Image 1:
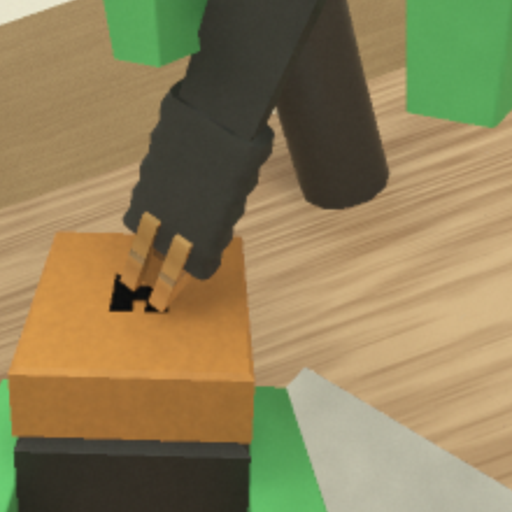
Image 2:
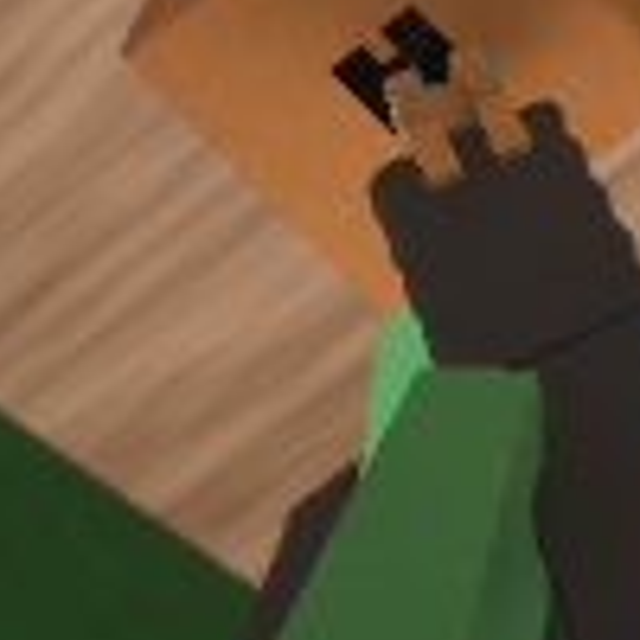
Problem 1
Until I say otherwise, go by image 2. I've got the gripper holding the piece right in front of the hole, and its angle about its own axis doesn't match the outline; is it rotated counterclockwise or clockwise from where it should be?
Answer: It's rotated 29° clockwise from where it should be.
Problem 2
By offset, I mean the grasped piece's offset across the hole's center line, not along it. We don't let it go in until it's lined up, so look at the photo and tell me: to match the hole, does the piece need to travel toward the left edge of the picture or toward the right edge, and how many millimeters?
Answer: Toward the left edge, 1.8 mm
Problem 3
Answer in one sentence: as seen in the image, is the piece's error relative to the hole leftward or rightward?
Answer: Its error is rightward.
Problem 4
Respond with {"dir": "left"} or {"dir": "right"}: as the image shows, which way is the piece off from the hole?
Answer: {"dir": "right"}
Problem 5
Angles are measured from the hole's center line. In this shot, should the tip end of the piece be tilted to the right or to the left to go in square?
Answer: It should be tilted to the right.
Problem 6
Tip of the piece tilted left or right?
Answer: Left
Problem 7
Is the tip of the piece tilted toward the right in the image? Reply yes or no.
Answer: no
